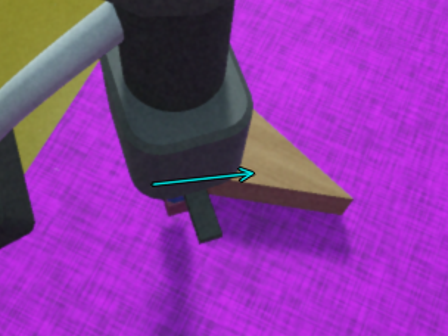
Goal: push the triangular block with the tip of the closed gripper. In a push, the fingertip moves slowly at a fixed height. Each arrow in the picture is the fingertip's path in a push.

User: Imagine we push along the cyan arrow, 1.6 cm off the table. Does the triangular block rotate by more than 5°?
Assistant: Yes.
